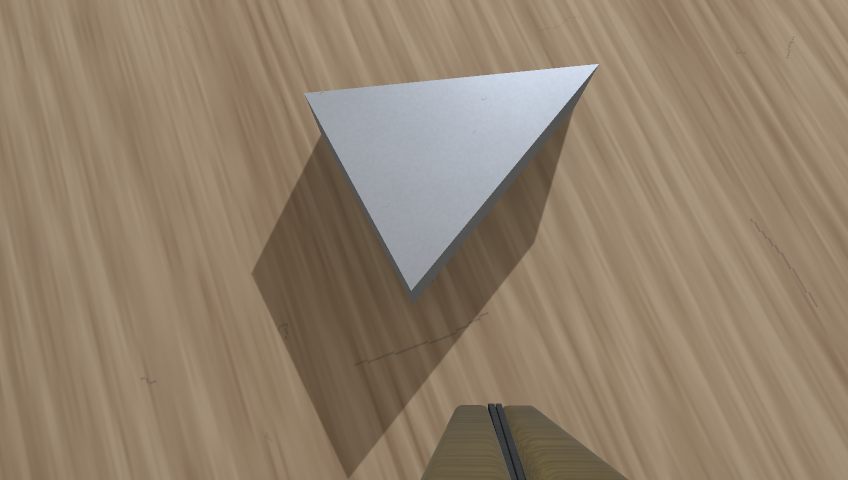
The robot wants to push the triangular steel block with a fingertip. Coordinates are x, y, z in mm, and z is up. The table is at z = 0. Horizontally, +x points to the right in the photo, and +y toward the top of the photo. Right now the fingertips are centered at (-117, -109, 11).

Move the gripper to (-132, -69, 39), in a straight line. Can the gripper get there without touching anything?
Yes
